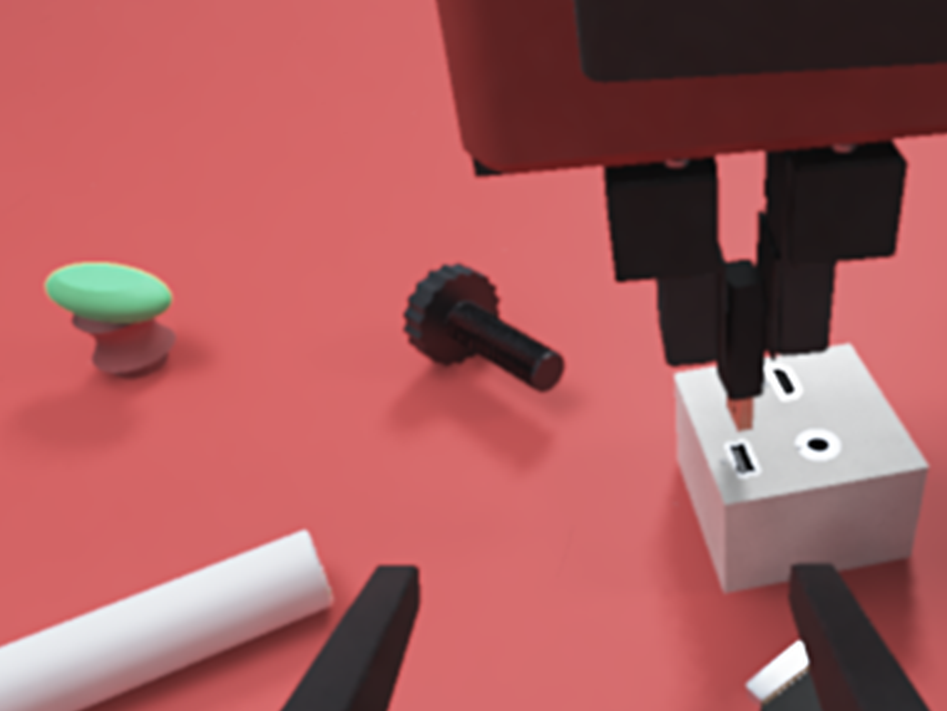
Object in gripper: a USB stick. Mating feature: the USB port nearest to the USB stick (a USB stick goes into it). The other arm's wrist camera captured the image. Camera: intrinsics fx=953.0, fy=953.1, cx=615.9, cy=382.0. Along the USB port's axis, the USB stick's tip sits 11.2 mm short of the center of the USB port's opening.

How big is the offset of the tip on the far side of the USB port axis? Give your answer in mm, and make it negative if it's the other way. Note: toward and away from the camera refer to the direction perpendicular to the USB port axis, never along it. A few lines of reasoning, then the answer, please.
Tip at (739, 417), USB port at (742, 458)
Gap along the axis ≈ 11.2 mm
Pushed straight in, it lands at (738, 447)
Its miss has a component of 11.0 px farther from the camera
Scale that way ≈ 2.45 px/mm
Offset = 11.0 / 2.45 = 4.5 mm
=> 4.5
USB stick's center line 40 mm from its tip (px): (741, 296)
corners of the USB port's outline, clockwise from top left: (727, 445), (744, 441), (758, 472), (739, 475)
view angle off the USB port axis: 46°
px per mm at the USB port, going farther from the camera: 2.5
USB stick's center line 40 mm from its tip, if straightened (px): (741, 296)
